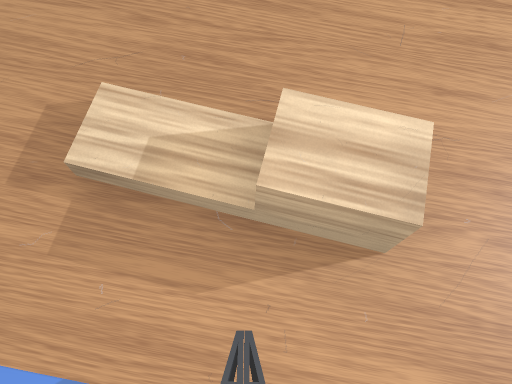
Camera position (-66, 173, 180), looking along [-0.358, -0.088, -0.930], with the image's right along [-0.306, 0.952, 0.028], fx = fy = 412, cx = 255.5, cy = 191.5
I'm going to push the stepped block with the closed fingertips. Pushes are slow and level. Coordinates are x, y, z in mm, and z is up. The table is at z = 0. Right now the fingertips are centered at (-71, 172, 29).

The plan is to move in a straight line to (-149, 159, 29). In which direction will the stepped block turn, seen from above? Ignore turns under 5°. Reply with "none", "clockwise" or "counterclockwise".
clockwise

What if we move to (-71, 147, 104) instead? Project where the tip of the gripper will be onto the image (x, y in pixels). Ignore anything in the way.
(118, 280)
